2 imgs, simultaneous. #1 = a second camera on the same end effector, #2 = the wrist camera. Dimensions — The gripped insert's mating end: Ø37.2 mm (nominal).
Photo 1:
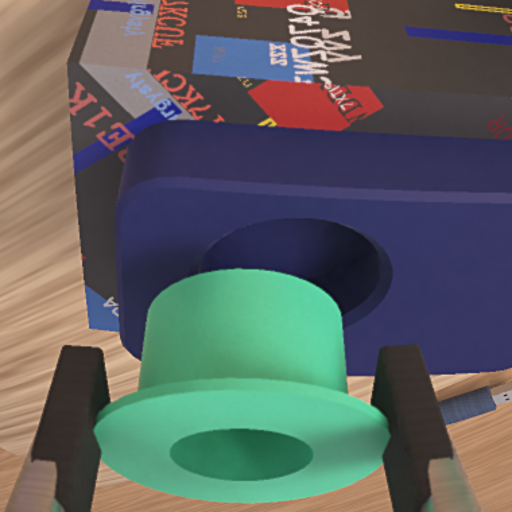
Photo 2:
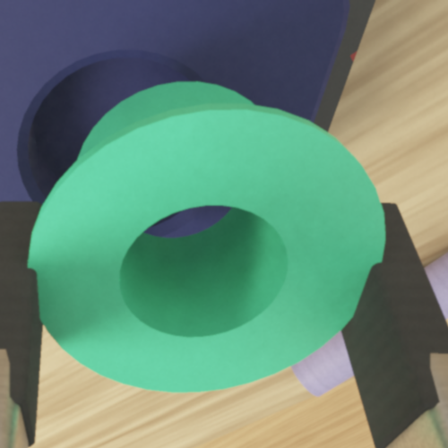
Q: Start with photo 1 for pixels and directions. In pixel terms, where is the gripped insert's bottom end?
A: (244, 327)
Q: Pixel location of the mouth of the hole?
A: (290, 286)
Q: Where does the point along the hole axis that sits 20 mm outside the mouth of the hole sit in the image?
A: (295, 370)
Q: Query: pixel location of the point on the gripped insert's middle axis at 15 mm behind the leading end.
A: (242, 395)
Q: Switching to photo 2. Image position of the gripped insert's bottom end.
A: (176, 183)
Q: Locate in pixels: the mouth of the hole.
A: (123, 157)
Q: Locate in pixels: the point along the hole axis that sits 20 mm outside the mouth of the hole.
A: (128, 212)
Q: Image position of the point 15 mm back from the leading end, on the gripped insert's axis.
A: (189, 228)
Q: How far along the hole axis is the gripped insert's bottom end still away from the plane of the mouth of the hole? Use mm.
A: 10.2 mm
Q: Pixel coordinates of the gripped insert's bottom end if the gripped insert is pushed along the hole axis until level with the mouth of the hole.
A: (170, 157)
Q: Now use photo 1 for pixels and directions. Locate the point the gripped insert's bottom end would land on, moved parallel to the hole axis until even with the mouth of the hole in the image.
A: (244, 286)
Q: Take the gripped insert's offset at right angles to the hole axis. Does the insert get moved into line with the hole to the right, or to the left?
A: right
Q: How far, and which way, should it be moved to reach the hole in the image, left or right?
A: 9.3 mm right
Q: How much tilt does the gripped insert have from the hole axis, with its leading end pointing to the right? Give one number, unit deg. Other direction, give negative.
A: 1
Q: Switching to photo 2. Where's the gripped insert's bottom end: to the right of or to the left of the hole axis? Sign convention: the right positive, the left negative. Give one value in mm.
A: 9.1
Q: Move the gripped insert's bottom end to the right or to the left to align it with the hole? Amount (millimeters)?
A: left, 9.1 mm
